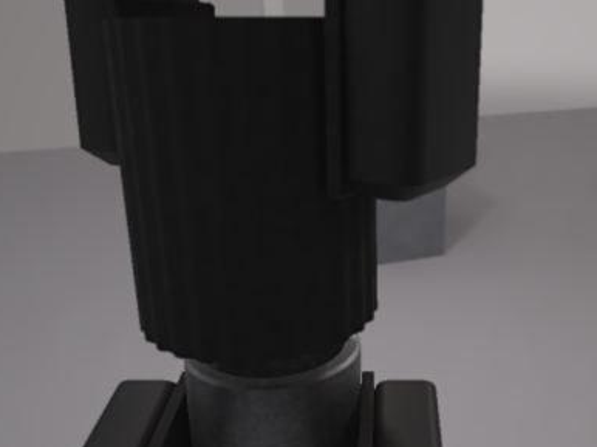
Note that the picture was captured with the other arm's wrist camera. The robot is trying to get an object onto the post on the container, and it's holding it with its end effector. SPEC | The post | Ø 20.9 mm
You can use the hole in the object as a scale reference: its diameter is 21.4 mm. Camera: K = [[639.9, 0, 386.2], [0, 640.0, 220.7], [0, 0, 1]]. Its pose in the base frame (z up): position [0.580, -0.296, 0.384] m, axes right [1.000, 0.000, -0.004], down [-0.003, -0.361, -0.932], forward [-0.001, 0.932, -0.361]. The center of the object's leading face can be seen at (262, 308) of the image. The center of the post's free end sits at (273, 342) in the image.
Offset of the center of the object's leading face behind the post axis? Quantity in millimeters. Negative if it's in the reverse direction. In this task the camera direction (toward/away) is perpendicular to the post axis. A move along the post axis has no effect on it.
-3

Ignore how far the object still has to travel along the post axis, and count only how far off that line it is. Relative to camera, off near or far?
Near

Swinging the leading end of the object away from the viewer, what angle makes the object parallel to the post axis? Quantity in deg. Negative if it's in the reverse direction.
-0.8

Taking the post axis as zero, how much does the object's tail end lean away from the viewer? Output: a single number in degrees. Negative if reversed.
-0.8

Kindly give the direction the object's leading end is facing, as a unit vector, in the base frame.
[0.00, -0.09, -1.00]
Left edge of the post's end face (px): (187, 350)

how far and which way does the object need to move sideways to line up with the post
1 mm right
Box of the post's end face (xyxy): [187, 309, 356, 384]
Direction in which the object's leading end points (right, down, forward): [0.01, 0.96, 0.28]
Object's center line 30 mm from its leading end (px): (244, 31)
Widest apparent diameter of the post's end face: 170 px
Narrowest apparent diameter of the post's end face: 74 px
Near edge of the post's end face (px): (276, 384)
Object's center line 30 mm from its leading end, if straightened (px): (247, 32)

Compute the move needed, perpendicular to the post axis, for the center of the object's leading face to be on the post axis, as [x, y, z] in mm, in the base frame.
[0.5, 3.0, -0.3]
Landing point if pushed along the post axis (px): (265, 354)

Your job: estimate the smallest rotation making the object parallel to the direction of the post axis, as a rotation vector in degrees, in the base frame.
[-1, 0, 0]

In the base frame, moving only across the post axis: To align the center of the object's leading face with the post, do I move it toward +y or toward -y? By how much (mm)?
+y, 3 mm

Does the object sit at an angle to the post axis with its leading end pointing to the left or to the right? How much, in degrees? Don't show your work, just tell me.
Right, 0.7°
